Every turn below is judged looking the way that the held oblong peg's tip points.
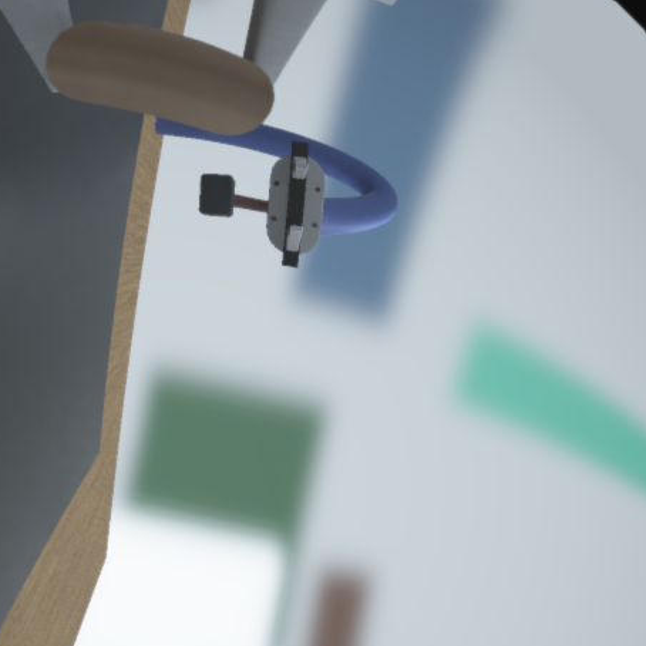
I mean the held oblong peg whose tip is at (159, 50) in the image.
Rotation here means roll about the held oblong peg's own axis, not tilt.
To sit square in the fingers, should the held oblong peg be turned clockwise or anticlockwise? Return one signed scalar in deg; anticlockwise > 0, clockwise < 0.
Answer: 17
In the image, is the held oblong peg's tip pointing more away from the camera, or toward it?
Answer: away
